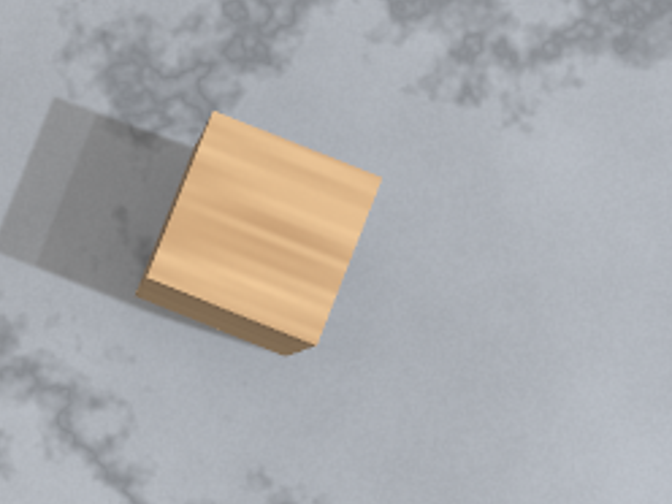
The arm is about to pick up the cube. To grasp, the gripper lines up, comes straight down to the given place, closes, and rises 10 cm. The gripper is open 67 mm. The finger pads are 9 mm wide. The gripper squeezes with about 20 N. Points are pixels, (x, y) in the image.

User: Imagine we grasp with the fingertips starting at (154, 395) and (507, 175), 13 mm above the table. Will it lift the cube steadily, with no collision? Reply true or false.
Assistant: false
